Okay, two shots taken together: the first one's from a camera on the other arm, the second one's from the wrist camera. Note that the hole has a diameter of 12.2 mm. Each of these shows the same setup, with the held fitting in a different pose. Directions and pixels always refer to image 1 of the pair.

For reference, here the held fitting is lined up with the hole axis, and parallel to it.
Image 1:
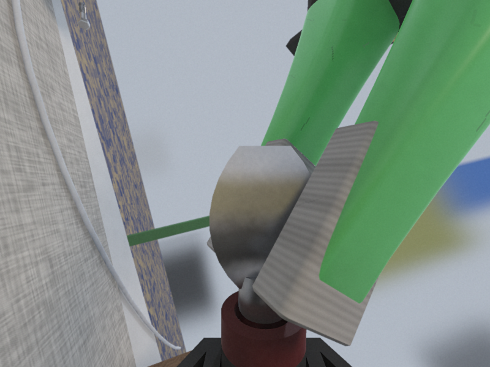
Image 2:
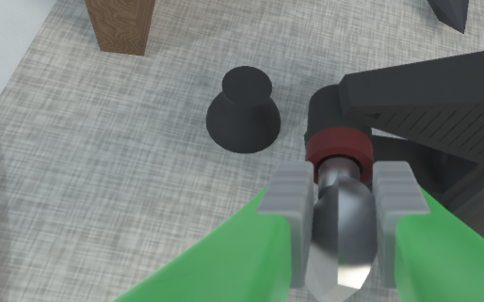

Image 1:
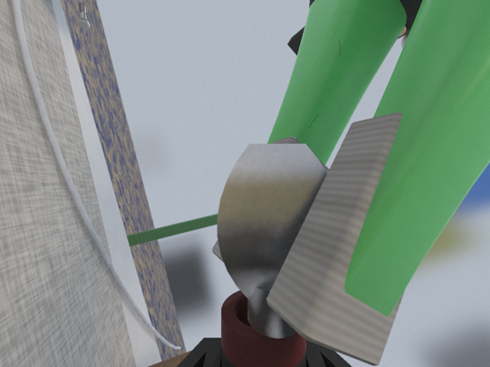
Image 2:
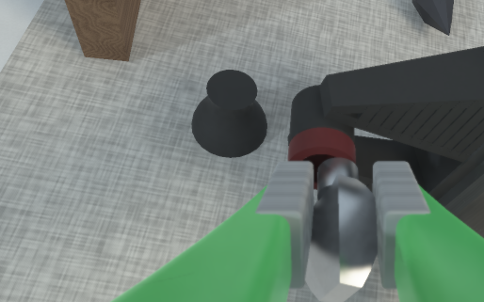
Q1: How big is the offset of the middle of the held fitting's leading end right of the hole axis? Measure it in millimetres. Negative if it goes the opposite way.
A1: 2.3

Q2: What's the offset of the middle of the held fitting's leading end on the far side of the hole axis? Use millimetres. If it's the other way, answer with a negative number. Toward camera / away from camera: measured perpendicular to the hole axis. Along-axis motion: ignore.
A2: -3.6

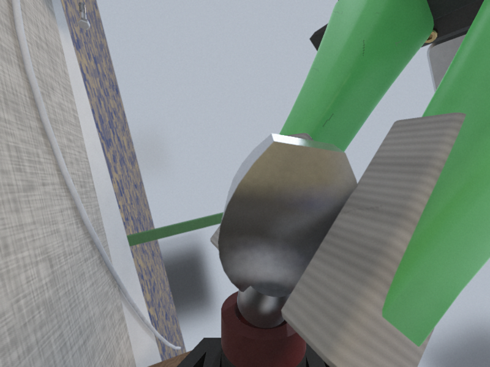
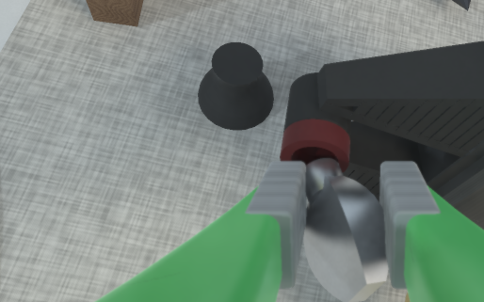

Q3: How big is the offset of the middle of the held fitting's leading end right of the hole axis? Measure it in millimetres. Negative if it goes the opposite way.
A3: -0.3

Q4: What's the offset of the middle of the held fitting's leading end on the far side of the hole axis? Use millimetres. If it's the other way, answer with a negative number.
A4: -1.7

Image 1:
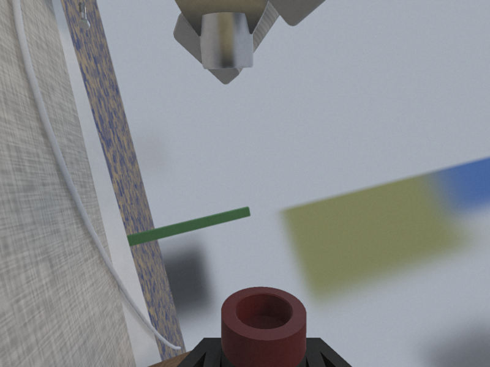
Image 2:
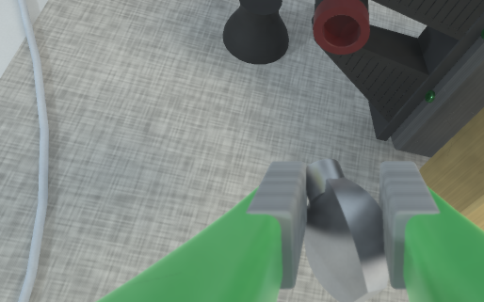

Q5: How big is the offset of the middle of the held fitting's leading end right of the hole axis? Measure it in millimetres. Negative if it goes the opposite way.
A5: -7.5

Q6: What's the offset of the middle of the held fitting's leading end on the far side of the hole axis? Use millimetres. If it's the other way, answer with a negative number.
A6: 2.4

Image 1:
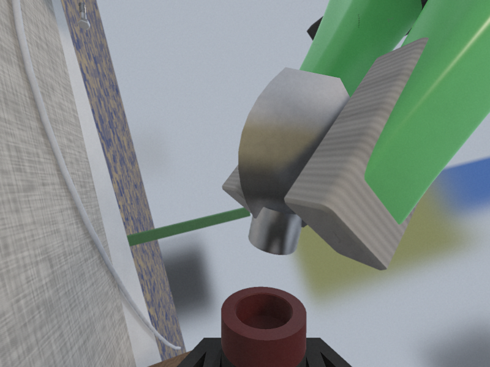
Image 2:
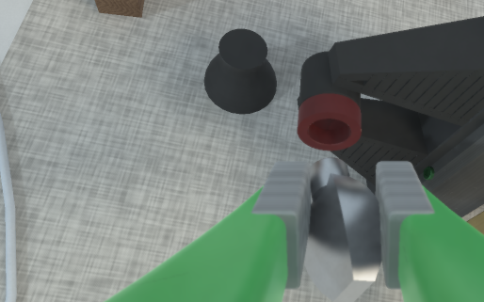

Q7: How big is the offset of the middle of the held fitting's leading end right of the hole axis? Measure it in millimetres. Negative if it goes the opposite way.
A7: 1.8

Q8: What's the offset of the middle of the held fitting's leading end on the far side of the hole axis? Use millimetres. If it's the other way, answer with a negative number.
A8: 1.3

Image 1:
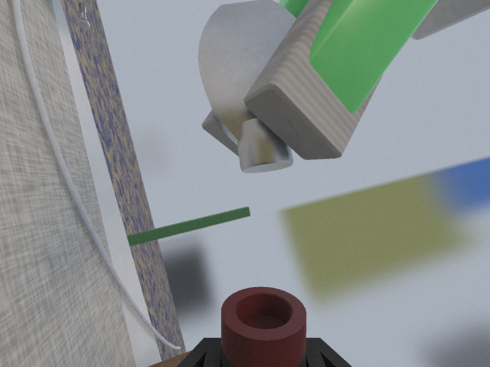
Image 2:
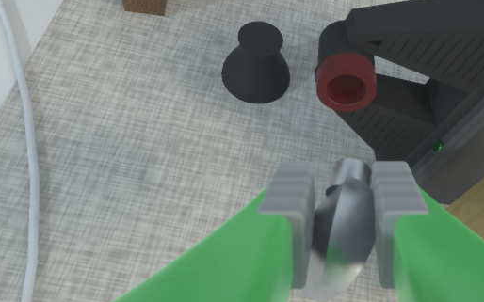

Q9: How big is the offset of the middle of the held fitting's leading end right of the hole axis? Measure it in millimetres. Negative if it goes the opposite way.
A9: 0.6

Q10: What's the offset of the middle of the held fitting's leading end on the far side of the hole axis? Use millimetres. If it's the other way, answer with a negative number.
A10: -1.4
